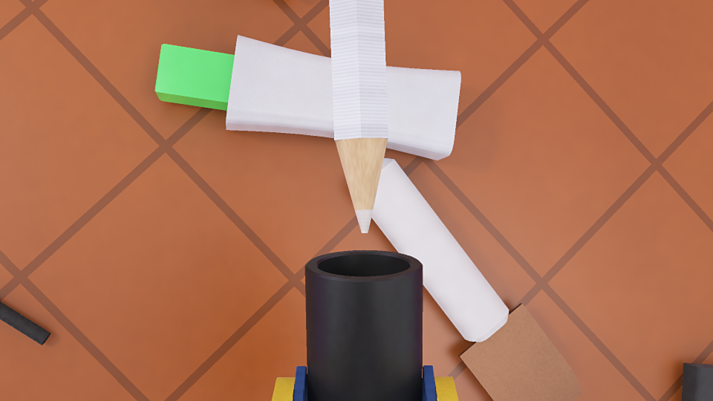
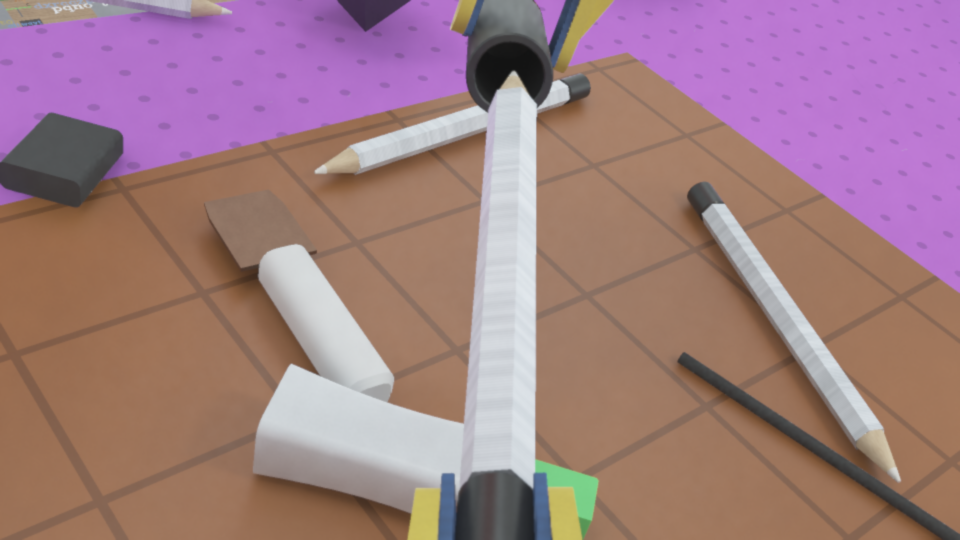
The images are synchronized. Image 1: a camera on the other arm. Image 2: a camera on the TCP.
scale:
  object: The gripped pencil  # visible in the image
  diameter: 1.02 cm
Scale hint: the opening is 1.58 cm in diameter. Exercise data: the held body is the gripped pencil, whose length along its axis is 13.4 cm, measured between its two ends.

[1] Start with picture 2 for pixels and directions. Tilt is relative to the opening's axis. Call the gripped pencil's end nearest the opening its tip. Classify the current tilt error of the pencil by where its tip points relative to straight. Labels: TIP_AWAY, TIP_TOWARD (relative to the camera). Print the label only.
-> TIP_TOWARD
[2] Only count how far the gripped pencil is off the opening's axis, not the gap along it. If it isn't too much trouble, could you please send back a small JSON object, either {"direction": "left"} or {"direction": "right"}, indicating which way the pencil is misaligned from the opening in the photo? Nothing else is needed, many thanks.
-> {"direction": "right"}
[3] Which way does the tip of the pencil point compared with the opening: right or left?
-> Right
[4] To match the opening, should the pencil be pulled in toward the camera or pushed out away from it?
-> Pushed out
